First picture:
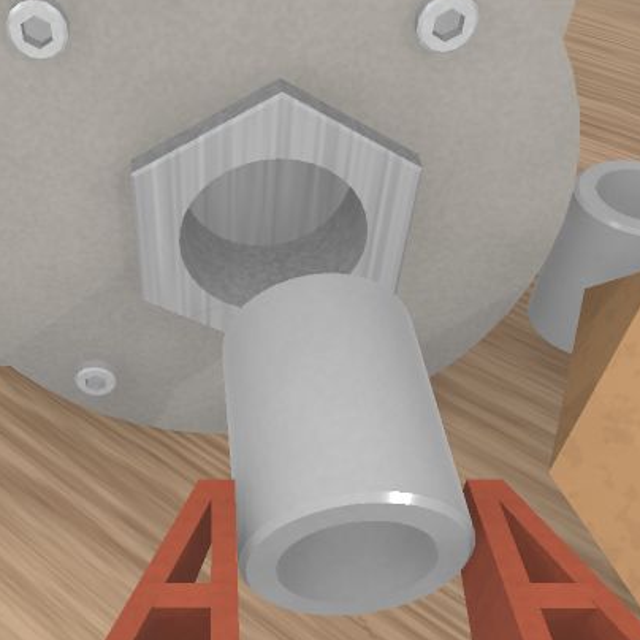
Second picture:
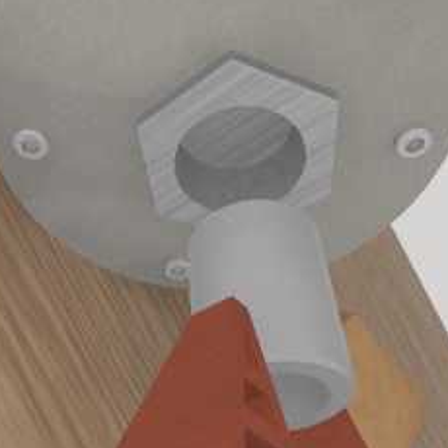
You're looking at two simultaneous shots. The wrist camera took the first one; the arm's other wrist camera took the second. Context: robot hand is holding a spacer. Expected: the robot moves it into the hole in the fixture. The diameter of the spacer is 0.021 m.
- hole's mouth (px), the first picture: (273, 241)
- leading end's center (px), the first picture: (316, 346)
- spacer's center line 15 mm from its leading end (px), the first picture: (336, 454)
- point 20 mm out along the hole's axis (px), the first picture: (286, 357)
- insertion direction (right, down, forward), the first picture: [-0.02, -0.75, 0.66]
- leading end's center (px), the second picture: (253, 248)
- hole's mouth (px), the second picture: (239, 164)
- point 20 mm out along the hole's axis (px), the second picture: (250, 245)
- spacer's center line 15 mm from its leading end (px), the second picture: (263, 324)
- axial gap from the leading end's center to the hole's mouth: 16.8 mm
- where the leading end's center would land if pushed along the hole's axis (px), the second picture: (244, 182)
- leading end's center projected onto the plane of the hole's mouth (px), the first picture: (302, 250)
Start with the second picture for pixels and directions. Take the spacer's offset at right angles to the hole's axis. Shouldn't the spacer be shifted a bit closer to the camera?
Yes
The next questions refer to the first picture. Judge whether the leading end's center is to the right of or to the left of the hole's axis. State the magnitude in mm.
3.5 mm right
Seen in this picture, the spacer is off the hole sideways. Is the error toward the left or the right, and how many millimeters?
Toward the right, 3.5 mm
